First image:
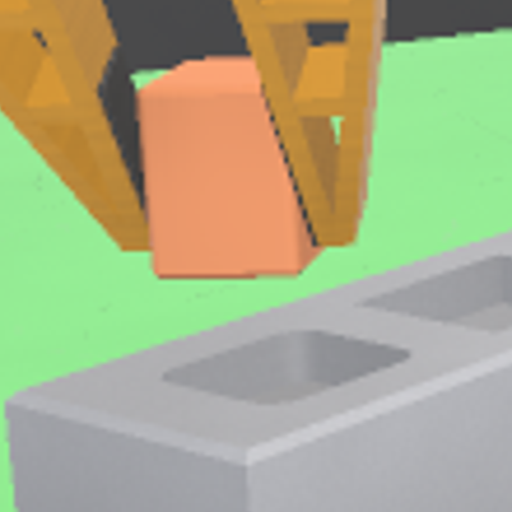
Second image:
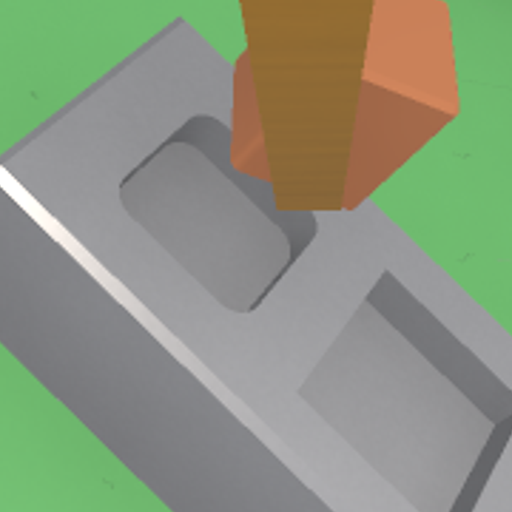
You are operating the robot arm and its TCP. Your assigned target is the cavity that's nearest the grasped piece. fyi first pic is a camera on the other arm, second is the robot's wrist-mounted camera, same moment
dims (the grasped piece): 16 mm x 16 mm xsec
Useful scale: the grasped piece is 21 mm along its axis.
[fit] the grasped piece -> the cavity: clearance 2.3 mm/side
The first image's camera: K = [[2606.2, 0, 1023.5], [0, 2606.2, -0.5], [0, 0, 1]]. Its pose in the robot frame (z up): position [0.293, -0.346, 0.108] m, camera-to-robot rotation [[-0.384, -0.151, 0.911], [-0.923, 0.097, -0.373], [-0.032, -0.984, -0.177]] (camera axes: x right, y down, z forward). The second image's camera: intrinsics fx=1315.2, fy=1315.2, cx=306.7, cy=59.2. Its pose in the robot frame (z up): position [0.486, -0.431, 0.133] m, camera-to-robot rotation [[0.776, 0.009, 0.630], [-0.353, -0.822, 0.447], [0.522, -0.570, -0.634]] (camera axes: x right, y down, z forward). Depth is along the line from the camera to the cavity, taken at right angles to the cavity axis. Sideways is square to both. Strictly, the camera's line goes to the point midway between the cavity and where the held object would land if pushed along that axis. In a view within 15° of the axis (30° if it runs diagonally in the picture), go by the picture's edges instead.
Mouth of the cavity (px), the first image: (287, 365)
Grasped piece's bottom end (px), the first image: (249, 259)
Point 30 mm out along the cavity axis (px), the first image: (264, 93)
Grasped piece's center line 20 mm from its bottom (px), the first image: (233, 79)
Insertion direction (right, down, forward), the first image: [0.03, 0.98, 0.18]
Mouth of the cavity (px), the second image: (222, 209)
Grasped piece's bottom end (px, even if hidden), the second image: (291, 136)
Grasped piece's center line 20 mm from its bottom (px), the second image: (391, 33)
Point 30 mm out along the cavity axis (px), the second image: (365, 60)
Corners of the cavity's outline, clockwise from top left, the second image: (107, 193), (204, 105), (326, 223), (242, 324)
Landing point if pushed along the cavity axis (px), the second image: (242, 187)
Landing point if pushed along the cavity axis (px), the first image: (257, 358)
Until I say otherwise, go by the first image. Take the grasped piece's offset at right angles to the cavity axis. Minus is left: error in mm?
-3 mm
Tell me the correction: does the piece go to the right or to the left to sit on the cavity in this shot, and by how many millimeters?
To the right, 3 millimeters
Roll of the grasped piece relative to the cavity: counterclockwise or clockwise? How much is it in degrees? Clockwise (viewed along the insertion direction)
Counterclockwise, 33 degrees
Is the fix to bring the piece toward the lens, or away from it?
Toward the lens, 4 mm.
